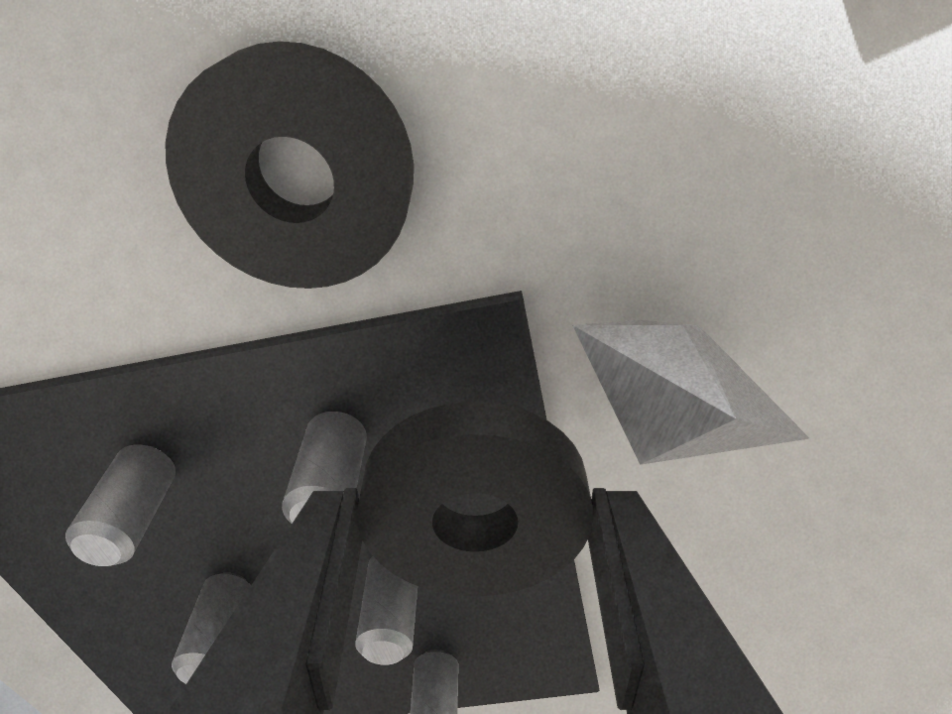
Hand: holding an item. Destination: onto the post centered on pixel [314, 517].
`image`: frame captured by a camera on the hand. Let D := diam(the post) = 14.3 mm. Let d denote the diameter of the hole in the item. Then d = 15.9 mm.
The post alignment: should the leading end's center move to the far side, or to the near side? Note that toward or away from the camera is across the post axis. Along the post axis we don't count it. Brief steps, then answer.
Leading end at (475, 487), post at (314, 517)
Gap along the axis ≈ 1.3 mm
Pushed straight on, it lands at (475, 482)
Its miss has a component of 53.3 px to the near side
Scale that way ≈ 3.48 px/mm
Offset = 53.3 / 3.48 = 15.3 mm
Final answer: Far side
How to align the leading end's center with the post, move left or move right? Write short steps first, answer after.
Leading end at (475, 487), post at (314, 517)
Gap along the axis ≈ 1.3 mm
Pushed straight on, it lands at (475, 482)
Its miss has a component of 154.0 px right
Scale that way ≈ 4.97 px/mm
Offset = 154.0 / 4.97 = 31.0 mm
Final answer: Left
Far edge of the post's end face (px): (313, 534)
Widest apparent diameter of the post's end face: 51 px
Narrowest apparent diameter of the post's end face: 34 px
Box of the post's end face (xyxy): [289, 500, 339, 534]
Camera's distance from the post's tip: 14.4 cm
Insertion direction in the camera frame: [0.00, -0.56, 0.83]
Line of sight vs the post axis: 49 degrees
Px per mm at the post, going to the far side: 3.3
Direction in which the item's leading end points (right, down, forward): [0.00, -0.57, 0.82]
